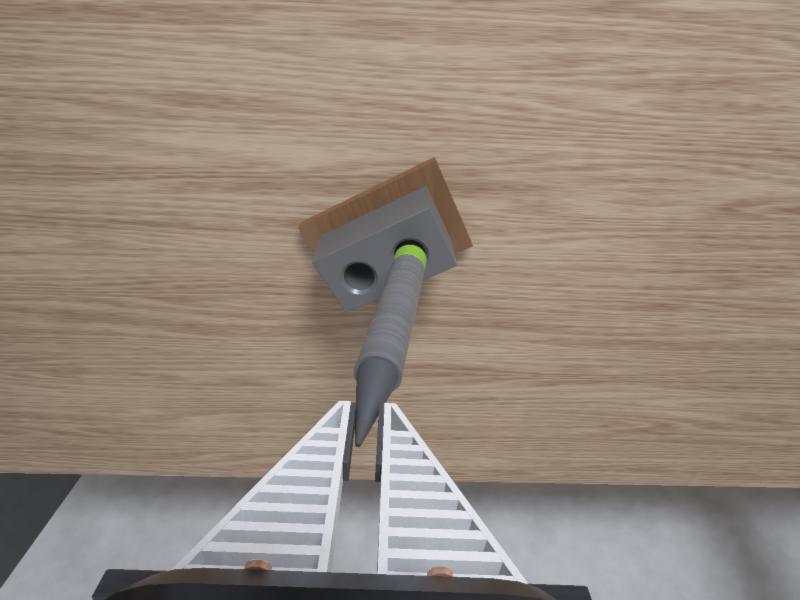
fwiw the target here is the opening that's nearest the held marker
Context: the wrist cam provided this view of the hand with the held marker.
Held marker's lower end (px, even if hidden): (410, 259)
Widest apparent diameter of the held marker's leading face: 29 px
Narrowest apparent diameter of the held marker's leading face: 26 px
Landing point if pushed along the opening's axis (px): (410, 248)
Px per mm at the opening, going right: 1.7
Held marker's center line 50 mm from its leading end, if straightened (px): (412, 307)
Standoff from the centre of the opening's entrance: 14.4 mm

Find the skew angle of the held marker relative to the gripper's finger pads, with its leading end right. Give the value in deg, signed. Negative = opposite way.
8

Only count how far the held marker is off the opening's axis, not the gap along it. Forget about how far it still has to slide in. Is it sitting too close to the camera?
Yes

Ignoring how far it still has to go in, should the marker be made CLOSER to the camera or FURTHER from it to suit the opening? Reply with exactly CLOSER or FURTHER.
FURTHER
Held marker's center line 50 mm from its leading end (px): (397, 306)
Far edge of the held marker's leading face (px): (411, 271)
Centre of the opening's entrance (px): (409, 256)

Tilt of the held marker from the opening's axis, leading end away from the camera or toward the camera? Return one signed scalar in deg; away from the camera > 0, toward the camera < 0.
1
